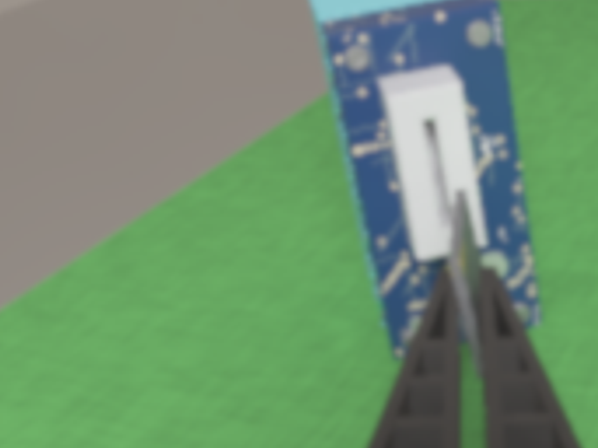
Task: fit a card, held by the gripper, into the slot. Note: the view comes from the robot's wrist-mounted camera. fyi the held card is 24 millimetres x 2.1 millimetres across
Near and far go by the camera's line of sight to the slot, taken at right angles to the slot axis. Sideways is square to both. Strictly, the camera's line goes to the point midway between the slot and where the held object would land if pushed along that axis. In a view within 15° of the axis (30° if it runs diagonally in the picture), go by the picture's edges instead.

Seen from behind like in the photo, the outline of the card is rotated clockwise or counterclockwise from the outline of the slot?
counterclockwise
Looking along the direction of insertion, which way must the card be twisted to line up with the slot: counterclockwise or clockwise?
clockwise
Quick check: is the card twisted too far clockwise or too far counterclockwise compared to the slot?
counterclockwise
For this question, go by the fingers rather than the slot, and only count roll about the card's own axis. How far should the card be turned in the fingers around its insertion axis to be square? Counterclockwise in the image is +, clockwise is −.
-11°
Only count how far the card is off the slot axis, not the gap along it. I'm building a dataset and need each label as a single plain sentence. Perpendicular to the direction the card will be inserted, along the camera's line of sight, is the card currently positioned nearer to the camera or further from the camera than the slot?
It is positioned further from the camera.
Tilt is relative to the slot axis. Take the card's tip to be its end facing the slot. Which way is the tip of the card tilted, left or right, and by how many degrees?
Right, 12 degrees
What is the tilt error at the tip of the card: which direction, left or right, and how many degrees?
Right, 12°
